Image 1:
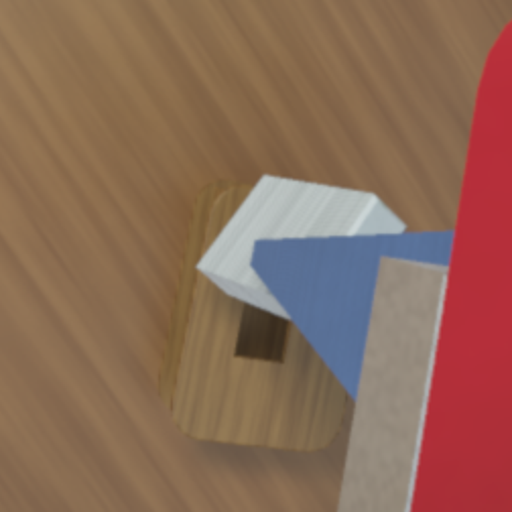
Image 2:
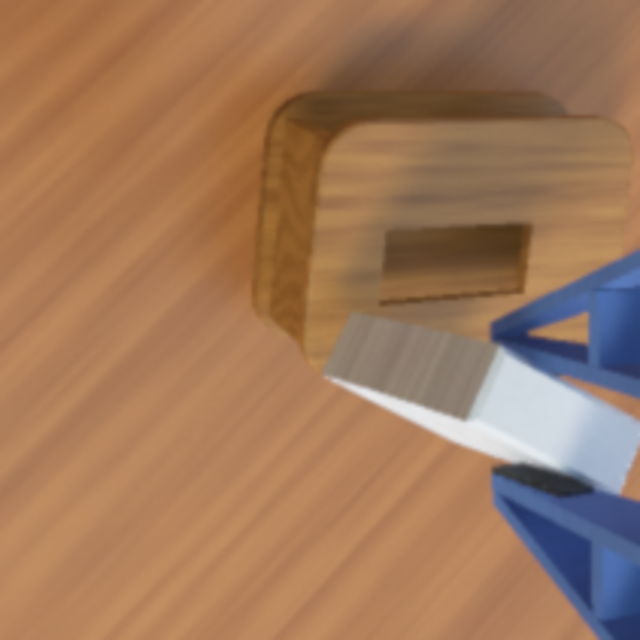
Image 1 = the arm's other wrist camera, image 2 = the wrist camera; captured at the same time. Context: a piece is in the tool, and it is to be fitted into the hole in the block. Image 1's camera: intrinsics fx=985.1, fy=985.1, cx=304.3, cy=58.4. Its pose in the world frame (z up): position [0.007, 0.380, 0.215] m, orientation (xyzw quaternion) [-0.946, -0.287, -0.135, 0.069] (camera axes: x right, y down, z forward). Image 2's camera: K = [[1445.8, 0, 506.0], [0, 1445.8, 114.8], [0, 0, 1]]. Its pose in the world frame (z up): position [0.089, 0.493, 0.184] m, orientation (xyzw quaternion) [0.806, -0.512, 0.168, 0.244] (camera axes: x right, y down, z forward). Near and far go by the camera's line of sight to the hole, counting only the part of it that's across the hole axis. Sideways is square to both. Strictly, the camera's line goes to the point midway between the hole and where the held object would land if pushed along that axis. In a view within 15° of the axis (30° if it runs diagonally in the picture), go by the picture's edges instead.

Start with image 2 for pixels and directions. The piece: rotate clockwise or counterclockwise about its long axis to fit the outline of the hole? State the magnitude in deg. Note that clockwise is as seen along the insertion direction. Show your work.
Across its tip, its midline runs from [389, 402] to [412, 350]
Matched to the hole, that would run from [401, 404] to [400, 348]
So it's rolled about 29° clockwise
Answer: Counterclockwise, 29°

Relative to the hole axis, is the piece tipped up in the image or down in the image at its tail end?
Up

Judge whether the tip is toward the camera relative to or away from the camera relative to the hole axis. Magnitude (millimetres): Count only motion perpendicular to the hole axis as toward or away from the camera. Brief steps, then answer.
Image 2: tip at [401, 376], hole at [457, 263]
Image 1: tip at [244, 233], hole at [270, 301]
Let g be the gap along the axis, d the offset away from image 2's camera, and s the offset downward in image 2
s ≈ 16.6 mm
In image 2 it looks 1.4 mm out along the axis: 0.58 g + 0.81 d - 0.06 s = 1.4
In image 1 it looks -7.7 mm across the axis (down is positive): 0.99 d - 0.17 s = -7.7
Solving: g = 11.0 mm, d = -4.9 mm
Answer: Toward, 4.9 mm

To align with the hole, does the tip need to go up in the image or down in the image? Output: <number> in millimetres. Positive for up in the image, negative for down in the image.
16.6

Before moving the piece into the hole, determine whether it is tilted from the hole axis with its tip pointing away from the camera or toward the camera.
Away

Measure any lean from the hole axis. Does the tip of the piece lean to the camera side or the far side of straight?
It leans to the far side, by 9°.

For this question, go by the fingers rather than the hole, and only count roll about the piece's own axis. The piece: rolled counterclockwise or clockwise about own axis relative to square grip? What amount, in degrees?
Clockwise, 29°
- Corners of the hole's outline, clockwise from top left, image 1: [256, 239], [305, 248], [283, 363], [233, 357]
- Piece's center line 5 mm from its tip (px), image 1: [256, 237]
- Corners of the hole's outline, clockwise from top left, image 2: [386, 230], [533, 222], [524, 293], [378, 306]
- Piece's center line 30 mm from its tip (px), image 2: [522, 412]
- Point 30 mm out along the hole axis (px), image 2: [579, 338]
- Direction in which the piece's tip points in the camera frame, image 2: [-0.52, 0.02, 0.86]
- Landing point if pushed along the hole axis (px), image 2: [363, 346]
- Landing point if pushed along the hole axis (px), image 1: [231, 227]
